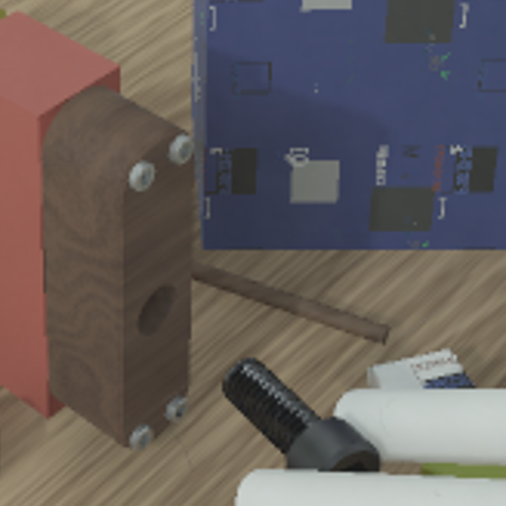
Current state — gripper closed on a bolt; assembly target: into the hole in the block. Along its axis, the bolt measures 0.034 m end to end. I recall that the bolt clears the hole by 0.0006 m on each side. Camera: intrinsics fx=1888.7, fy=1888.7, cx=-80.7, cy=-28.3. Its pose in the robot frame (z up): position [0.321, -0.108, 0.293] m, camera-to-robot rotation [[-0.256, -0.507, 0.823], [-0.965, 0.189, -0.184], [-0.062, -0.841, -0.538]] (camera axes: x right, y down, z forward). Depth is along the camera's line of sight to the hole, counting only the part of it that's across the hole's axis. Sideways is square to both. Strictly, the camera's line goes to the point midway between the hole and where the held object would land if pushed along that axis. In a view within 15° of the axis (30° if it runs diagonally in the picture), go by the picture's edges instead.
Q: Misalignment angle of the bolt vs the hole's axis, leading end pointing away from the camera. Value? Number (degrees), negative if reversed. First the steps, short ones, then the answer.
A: If it were straight, the bolt would be seen about 64° from end-on
It's seen about 51° from end-on
Its rear end leans 64 - 51 = 13° closer to the camera, so its leading end points farther from the camera
So: 13
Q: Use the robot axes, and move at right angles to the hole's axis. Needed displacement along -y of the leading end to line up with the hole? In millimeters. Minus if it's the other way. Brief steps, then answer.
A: Move down in the image ≈ -2.1 mm, along [-0.35, 0.70, -0.62]
Move farther from the camera ≈ -12.8 mm, along [0.28, -0.56, -0.78]
y: -2.1 × 0.7 + -12.8 × -0.56 = 5.7 mm
So: -5.7
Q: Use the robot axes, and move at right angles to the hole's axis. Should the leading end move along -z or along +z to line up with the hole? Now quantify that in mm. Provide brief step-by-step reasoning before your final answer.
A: Move down in the image ≈ -2.1 mm, along [-0.35, 0.70, -0.62]
Move farther from the camera ≈ -12.8 mm, along [0.28, -0.56, -0.78]
z: -2.1 × -0.62 + -12.8 × -0.78 = 11.3 mm
So: 11.3 mm +z
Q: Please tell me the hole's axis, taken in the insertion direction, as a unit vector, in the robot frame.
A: [0.89, 0.45, 0.00]
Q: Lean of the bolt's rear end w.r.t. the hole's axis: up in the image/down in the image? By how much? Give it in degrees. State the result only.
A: 9 degrees down
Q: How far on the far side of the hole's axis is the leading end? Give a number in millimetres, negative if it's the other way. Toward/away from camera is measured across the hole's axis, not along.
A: 12.8
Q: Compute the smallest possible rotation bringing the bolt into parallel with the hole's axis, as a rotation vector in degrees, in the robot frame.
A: [2, -4, 15]
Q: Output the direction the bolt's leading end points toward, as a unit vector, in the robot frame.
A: [0.97, 0.20, -0.09]
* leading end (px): (241,378)
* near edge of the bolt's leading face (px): (228,368)
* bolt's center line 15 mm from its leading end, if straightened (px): (303,418)
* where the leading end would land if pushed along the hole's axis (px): (178,337)
